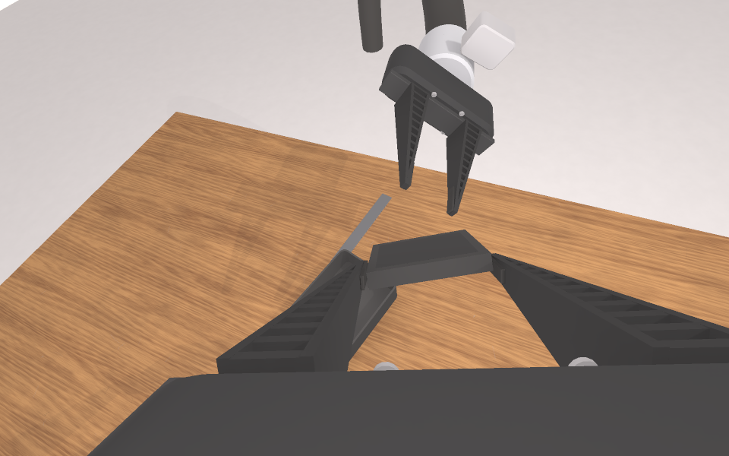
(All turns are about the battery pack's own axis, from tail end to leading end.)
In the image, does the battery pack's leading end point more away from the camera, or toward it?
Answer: Away
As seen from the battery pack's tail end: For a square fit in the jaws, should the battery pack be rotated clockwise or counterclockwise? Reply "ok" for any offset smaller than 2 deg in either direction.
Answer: Clockwise
